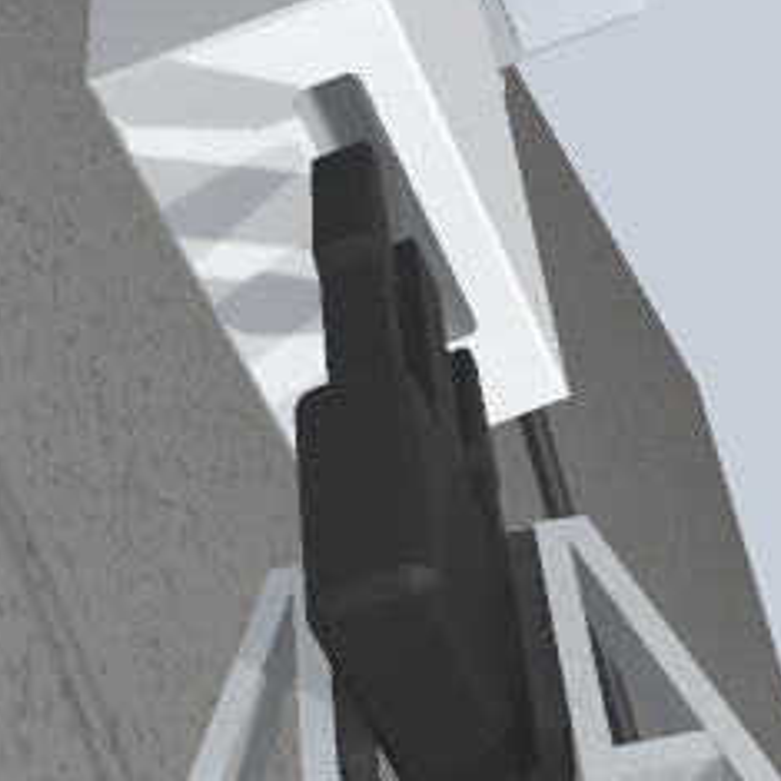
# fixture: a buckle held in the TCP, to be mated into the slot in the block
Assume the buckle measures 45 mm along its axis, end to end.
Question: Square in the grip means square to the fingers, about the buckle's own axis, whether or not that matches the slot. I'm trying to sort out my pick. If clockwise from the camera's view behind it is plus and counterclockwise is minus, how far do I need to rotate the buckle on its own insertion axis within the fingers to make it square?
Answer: 15°
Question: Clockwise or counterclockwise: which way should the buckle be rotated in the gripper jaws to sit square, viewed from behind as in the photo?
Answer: Clockwise
